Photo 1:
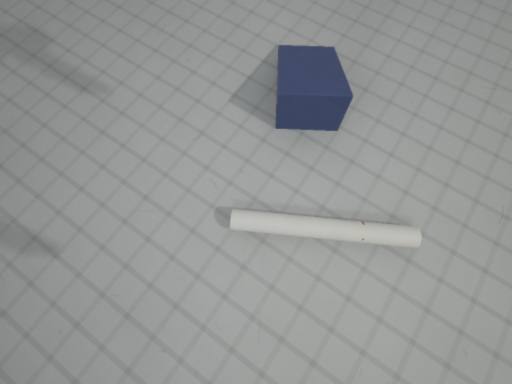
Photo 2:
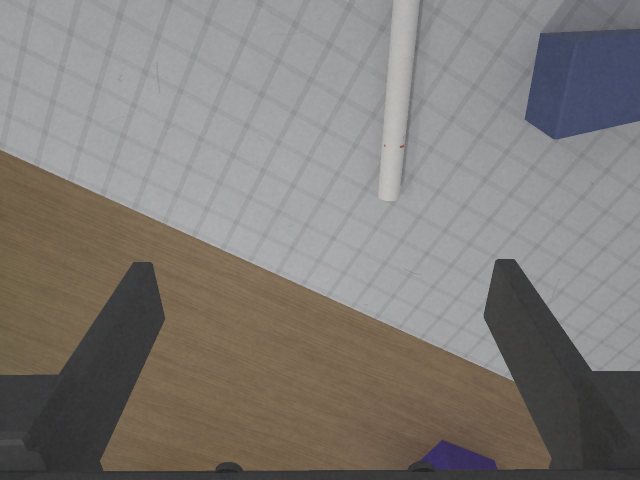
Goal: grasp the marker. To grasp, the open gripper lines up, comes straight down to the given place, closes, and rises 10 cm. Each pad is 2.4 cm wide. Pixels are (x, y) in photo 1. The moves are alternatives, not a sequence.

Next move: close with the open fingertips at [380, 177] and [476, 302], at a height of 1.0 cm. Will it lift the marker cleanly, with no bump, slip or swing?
No.

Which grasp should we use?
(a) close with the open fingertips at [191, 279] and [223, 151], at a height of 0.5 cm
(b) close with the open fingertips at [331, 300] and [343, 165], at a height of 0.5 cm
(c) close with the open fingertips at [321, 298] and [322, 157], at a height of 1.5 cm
(b)

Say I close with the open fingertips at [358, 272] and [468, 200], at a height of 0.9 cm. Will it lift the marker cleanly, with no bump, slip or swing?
No.
